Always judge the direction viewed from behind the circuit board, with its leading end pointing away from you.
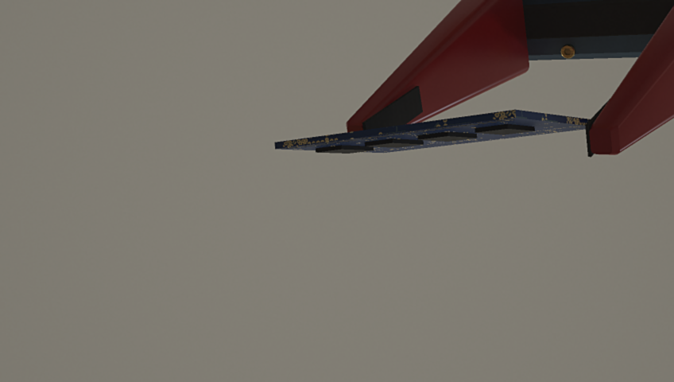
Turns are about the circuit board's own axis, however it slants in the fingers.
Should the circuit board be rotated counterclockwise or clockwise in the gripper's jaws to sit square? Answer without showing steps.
counterclockwise
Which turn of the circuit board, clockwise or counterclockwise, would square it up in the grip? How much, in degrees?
7° counterclockwise
